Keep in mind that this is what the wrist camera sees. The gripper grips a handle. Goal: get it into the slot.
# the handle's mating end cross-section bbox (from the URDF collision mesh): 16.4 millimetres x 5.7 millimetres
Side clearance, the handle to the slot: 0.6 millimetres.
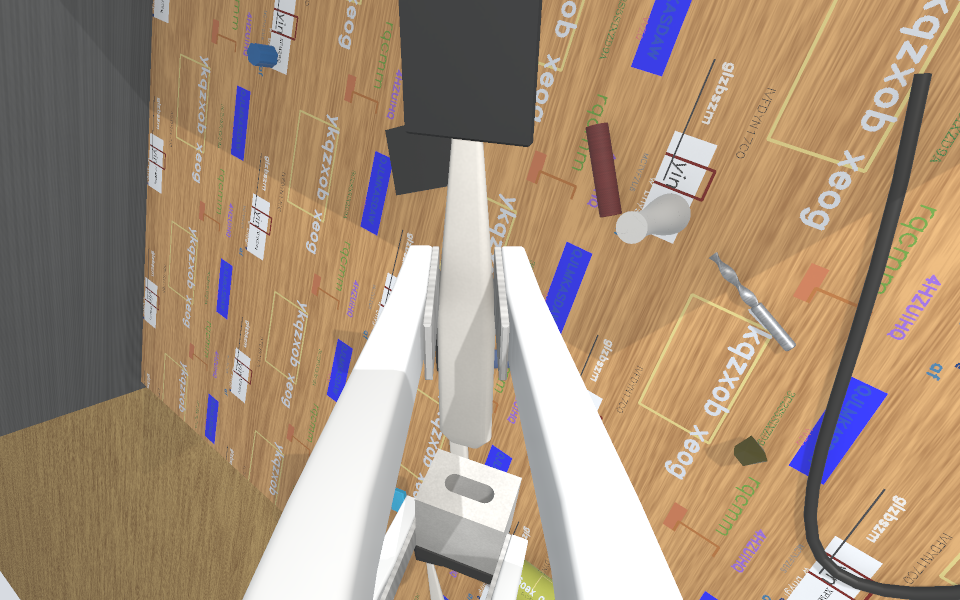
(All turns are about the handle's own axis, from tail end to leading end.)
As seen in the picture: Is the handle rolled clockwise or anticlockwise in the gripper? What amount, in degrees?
Clockwise, 21°

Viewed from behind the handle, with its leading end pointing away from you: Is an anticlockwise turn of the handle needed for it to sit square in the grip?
Yes

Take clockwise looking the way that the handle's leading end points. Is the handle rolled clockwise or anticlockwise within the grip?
Clockwise

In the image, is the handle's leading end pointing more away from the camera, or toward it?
Away

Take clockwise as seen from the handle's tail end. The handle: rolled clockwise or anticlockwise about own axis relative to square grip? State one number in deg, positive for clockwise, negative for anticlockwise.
21
